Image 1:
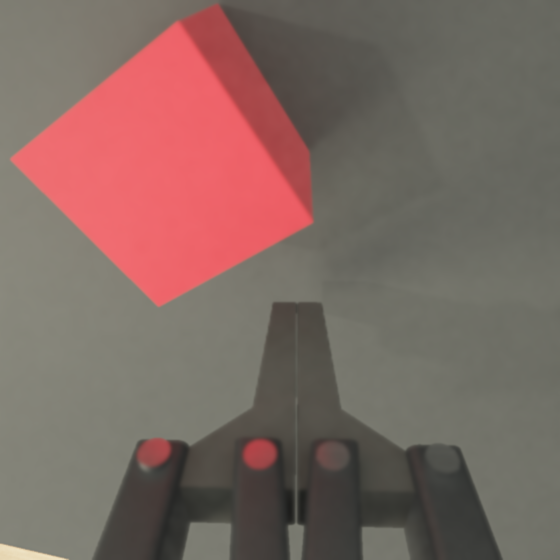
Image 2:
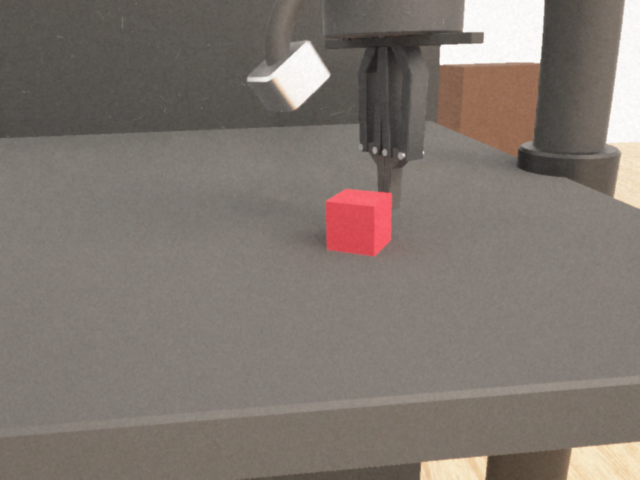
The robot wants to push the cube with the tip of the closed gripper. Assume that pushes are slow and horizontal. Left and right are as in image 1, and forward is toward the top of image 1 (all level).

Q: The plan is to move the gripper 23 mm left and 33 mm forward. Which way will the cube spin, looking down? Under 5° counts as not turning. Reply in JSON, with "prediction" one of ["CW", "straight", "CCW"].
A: {"prediction": "CW"}

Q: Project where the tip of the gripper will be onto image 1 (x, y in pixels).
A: [173, 179]
